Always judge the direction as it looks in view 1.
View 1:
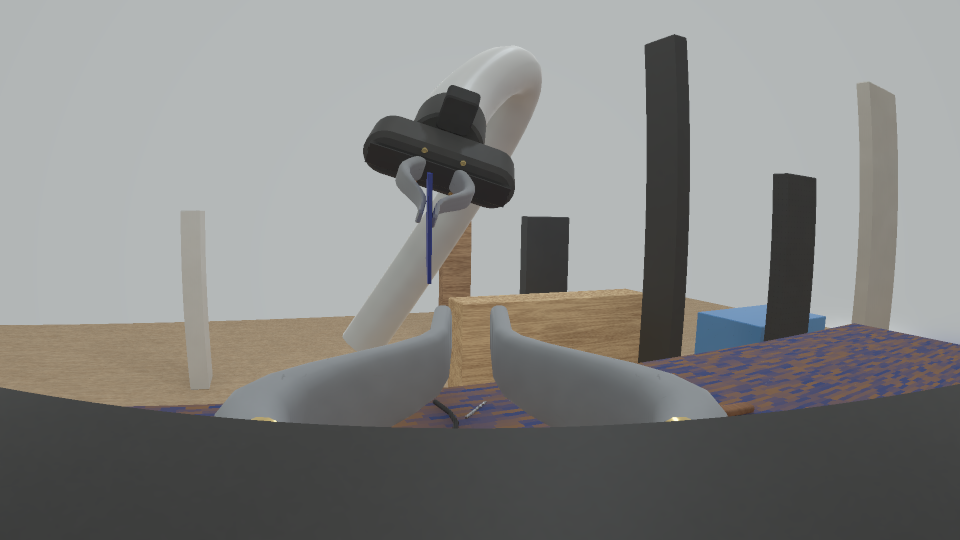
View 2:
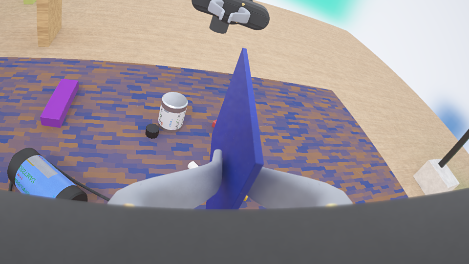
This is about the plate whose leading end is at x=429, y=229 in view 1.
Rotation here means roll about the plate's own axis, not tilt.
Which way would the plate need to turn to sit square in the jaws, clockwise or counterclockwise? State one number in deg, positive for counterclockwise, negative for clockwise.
-18

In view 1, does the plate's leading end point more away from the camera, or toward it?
Toward
